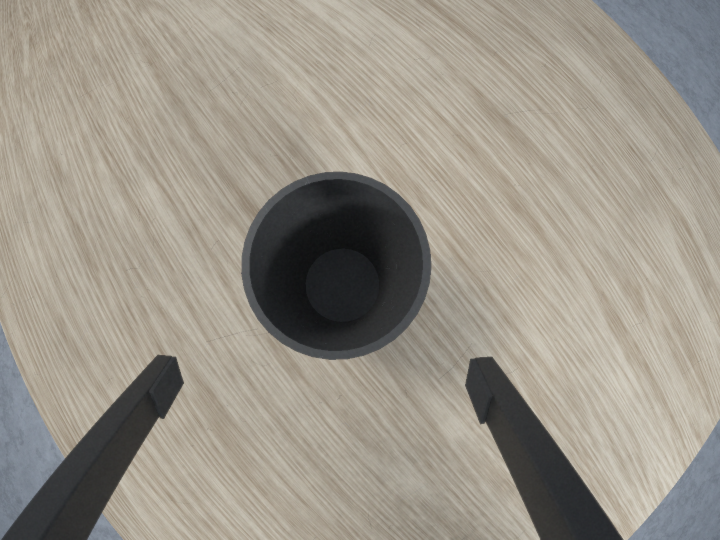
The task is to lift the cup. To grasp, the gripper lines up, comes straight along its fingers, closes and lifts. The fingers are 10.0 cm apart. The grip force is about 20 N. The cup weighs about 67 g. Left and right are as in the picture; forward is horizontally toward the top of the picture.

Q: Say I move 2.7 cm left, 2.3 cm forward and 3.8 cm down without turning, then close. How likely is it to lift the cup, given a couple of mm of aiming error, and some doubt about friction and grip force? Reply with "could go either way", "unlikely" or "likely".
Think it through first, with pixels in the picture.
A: Open fingertips: (167, 307) and (381, 308)
Their height above the table: 8.0 cm
Way in: a finger hits the cup at (385, 344).
Answer: unlikely

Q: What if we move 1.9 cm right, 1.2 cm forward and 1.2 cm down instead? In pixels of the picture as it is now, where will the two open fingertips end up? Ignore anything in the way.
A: (238, 338) and (504, 334)

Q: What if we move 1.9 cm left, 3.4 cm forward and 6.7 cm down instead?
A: (205, 289) and (390, 289)
